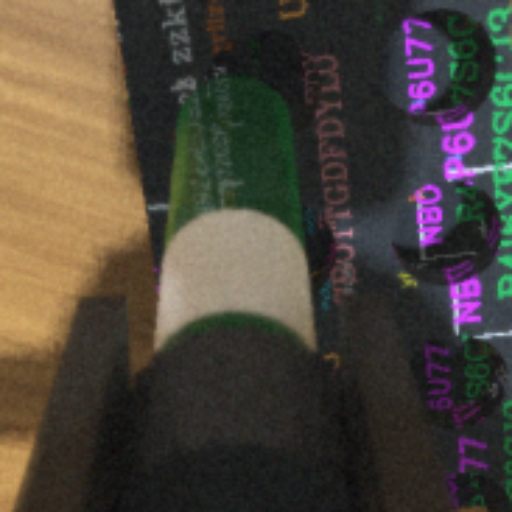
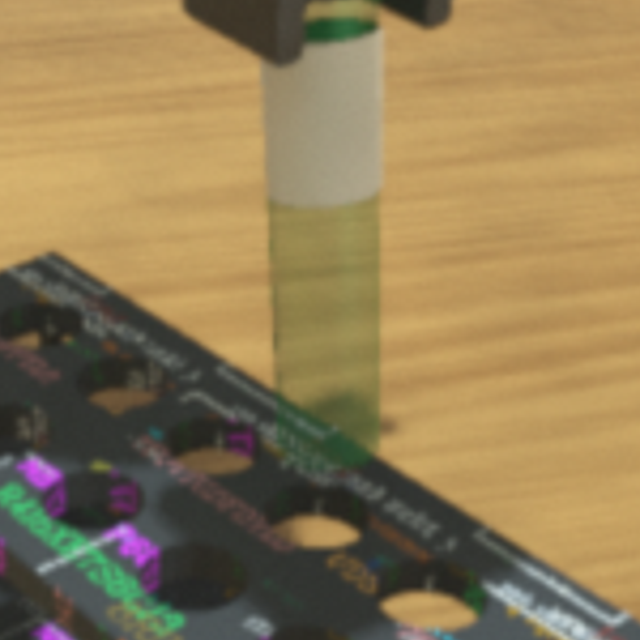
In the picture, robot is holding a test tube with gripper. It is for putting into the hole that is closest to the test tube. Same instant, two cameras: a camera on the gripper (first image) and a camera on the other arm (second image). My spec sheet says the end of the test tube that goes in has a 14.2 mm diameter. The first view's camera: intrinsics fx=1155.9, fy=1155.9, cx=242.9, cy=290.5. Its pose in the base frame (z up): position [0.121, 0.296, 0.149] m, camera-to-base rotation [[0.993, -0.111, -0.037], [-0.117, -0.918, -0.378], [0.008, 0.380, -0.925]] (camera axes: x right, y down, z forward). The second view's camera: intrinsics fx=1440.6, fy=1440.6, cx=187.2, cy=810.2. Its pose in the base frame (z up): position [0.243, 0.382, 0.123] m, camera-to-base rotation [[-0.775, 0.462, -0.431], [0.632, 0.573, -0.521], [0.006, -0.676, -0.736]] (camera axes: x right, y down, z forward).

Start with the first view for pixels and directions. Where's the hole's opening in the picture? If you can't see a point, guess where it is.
(262, 89)
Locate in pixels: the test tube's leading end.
(234, 126)
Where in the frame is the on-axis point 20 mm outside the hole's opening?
(266, 128)
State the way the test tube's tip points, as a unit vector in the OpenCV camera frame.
[-0.01, -0.53, 0.85]
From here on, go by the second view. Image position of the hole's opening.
(316, 514)
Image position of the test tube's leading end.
(329, 452)
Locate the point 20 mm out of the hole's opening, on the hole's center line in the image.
(327, 388)
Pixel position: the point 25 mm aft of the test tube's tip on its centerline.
(325, 273)
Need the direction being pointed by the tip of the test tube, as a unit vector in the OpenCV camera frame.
[0.08, 0.77, 0.63]
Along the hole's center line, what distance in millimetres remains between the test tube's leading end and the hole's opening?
7.2 mm
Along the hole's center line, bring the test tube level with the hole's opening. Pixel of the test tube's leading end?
(325, 495)
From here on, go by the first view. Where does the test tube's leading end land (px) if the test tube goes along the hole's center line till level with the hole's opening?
(234, 112)
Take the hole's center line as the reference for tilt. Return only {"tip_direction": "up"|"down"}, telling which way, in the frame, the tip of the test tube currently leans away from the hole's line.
{"tip_direction": "up"}
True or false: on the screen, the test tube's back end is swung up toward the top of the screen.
False
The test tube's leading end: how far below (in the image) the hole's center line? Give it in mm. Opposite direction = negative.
3.0
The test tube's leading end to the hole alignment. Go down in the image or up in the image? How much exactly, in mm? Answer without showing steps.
3.0 mm up
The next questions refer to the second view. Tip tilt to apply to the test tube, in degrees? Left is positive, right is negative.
+6.0°
